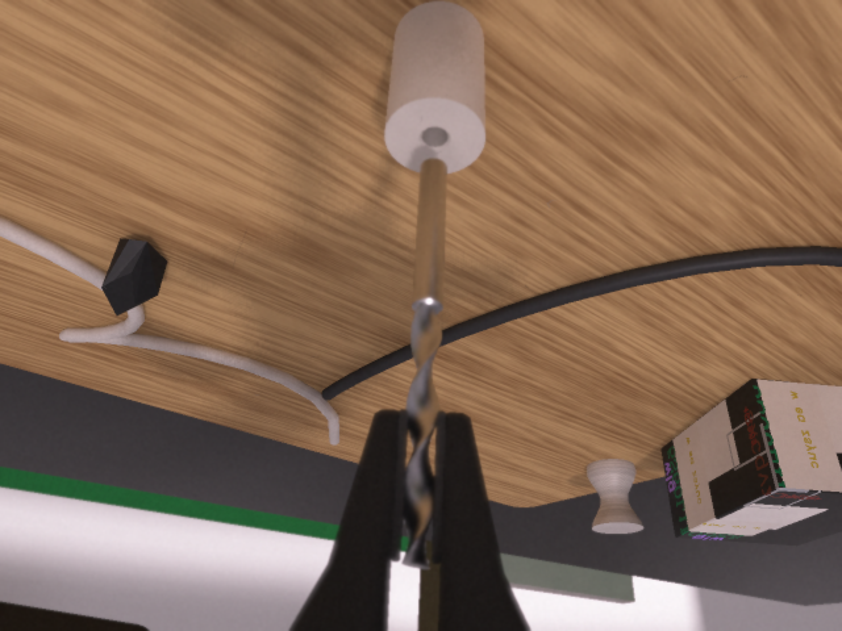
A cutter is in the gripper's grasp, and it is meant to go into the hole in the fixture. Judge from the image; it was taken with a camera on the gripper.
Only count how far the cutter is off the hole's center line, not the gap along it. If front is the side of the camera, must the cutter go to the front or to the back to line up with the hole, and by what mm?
To the back, 3 mm.
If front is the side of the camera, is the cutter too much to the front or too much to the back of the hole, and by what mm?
Too much to the front, 3 mm.
